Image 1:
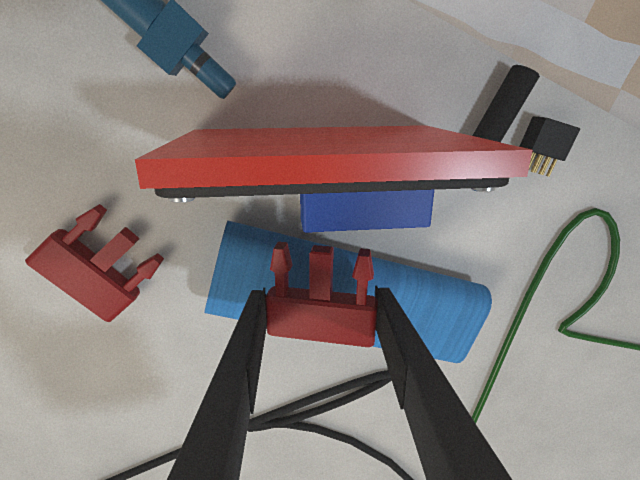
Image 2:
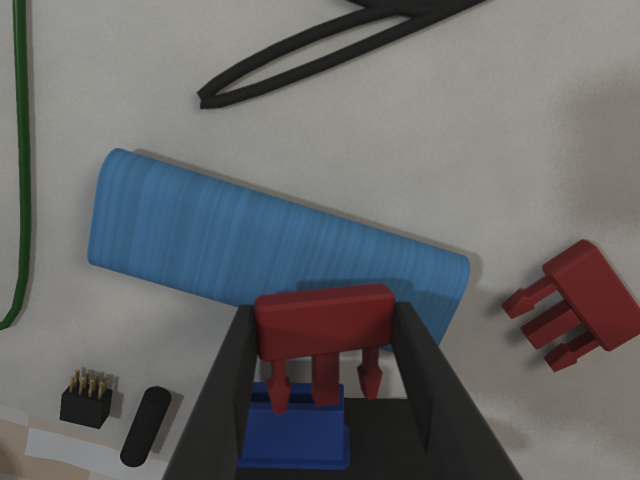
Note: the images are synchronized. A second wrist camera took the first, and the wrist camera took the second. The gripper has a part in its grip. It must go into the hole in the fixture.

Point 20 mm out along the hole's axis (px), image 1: (361, 277)
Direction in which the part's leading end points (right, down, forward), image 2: [0.00, 0.95, 0.31]
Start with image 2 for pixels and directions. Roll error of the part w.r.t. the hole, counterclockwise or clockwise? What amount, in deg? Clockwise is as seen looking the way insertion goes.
Counterclockwise, 16°
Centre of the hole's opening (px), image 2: (277, 395)
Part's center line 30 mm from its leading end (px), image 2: (325, 305)
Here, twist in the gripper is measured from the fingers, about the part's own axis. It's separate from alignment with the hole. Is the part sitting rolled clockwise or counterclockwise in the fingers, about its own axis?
Counterclockwise
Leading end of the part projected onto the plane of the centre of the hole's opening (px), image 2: (324, 414)
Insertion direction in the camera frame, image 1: [-0.01, -0.93, -0.37]
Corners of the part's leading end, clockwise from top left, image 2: (271, 401), (370, 386), (377, 398), (274, 414)
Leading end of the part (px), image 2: (324, 400)
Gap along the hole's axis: 5 mm
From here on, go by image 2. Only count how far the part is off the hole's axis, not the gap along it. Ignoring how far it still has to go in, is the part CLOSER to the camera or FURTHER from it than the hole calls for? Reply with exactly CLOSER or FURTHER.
CLOSER
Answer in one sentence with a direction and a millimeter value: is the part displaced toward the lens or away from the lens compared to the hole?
It is displaced 9 mm toward the lens.
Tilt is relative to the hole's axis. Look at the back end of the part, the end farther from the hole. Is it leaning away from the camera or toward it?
Away
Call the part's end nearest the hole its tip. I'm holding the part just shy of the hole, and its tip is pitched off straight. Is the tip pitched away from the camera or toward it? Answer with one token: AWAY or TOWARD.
TOWARD
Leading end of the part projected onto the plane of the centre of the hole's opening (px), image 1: (321, 233)
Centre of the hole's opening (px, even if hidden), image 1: (363, 223)
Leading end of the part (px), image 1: (321, 248)
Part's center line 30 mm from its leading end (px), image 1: (320, 327)
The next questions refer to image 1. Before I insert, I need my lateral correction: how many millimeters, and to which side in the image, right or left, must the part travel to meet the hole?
13 mm, right
